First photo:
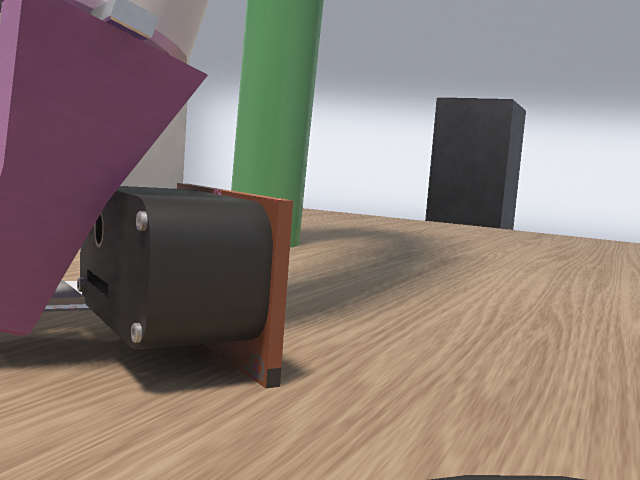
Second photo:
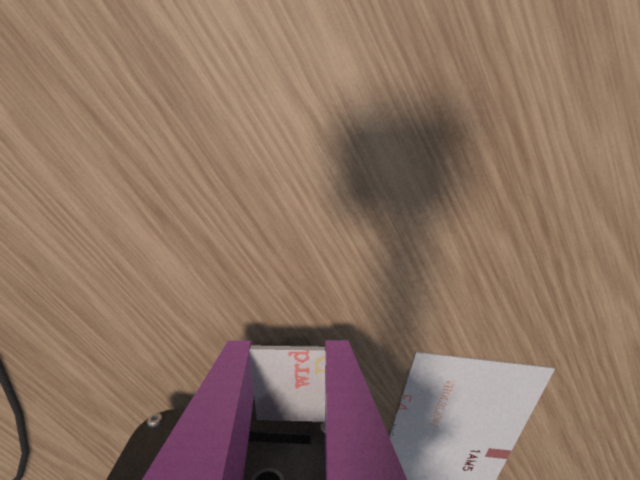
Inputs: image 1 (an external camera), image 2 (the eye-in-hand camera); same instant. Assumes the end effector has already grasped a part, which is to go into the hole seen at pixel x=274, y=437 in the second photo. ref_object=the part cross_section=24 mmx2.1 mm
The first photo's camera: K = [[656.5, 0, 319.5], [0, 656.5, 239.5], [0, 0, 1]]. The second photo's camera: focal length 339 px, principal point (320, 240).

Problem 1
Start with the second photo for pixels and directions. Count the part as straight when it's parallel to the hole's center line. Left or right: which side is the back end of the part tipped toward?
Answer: Left
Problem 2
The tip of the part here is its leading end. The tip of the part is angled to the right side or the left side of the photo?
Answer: It is angled to the right side.
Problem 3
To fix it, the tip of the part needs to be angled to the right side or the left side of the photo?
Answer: It needs to be angled to the left side.
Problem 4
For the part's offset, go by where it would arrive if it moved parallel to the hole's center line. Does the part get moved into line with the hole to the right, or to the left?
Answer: left
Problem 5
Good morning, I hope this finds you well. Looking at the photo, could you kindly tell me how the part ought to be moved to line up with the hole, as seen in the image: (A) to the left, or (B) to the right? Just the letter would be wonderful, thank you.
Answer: A
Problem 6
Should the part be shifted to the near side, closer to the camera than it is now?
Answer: Yes
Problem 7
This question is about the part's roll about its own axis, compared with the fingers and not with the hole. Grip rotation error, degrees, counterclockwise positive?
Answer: -2°
